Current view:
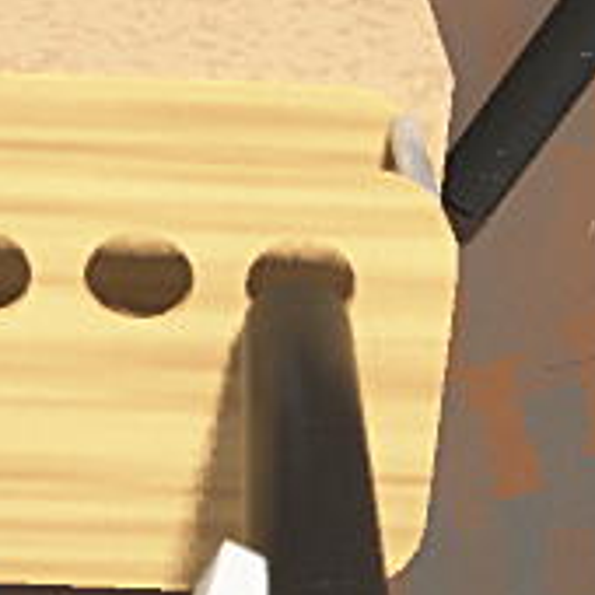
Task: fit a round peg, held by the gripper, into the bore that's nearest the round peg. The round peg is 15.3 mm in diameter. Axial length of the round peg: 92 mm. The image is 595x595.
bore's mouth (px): [300, 286]
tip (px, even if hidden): [296, 325]
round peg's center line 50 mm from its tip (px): [308, 508]
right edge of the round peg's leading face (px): [337, 322]
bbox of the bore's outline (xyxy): [245, 238, 355, 334]
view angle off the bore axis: 30 deg
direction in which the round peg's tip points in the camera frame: [0.04, -0.35, 0.94]
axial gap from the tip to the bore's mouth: 8.0 mm
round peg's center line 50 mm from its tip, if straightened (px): [317, 553]
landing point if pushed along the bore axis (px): [294, 296]
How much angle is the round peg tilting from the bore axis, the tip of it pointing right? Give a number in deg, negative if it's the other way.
1
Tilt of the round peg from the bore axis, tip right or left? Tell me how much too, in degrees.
right, 1 deg
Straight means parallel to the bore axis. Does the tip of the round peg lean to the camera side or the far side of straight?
It leans to the far side, by 7°.
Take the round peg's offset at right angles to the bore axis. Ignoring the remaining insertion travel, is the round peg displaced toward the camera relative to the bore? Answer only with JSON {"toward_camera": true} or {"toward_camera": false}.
{"toward_camera": false}
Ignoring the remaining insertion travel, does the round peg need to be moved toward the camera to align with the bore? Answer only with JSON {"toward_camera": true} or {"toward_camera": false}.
{"toward_camera": true}
